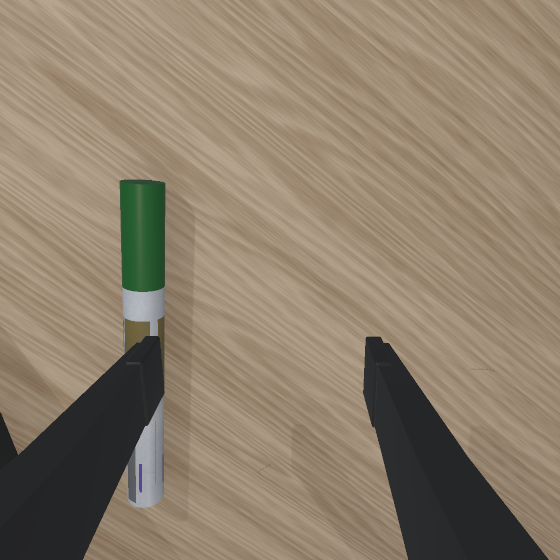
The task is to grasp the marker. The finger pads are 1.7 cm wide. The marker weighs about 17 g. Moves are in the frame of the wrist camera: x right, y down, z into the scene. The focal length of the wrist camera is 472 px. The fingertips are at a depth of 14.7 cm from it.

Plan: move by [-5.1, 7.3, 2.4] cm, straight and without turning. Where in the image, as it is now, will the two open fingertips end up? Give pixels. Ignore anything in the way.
[39, 553] and [211, 556]

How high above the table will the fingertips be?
5.0 cm

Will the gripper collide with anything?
No.
